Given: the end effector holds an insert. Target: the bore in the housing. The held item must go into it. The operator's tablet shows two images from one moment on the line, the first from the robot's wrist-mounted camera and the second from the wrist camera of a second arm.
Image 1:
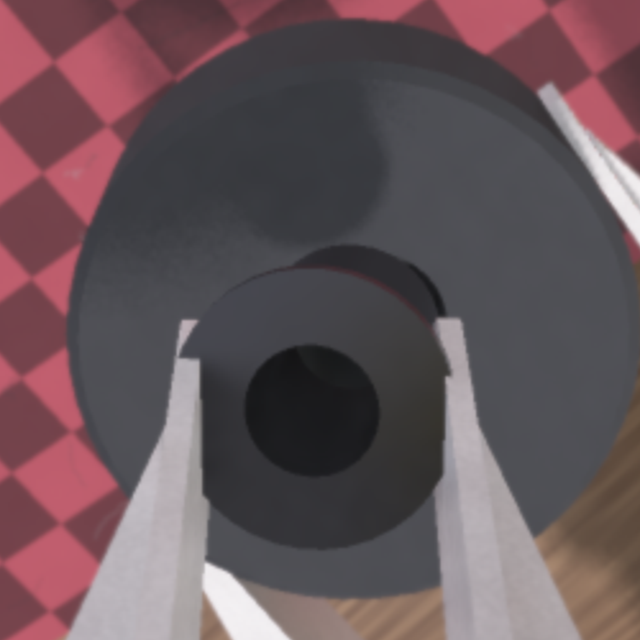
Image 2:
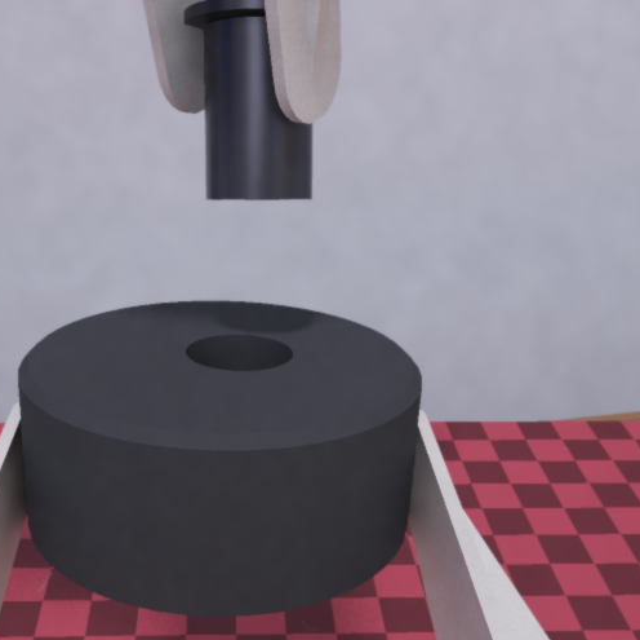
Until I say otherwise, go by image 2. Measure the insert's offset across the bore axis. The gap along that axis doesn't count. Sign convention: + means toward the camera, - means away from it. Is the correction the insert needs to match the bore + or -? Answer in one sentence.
The correction is +.

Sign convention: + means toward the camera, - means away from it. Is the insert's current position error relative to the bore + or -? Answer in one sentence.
The error is -.

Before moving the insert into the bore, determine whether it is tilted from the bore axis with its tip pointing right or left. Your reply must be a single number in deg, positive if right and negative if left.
2

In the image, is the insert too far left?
No

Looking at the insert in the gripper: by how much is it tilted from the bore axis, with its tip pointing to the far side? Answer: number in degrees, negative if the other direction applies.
-10

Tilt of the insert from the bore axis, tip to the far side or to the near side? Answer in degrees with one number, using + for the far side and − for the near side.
-10
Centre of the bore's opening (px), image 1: [368, 327]
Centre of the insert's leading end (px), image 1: [350, 332]
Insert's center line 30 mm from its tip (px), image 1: [314, 404]
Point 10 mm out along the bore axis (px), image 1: [370, 356]
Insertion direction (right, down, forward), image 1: [0.02, -0.30, 0.95]
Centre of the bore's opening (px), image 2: [239, 351]
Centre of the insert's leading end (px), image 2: [259, 199]
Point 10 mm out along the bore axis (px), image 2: [240, 299]
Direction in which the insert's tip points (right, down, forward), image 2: [0.00, 0.98, 0.18]
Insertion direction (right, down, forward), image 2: [-0.03, 0.93, 0.36]
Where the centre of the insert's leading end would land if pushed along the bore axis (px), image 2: [254, 336]
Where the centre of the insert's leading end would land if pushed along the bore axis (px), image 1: [346, 257]
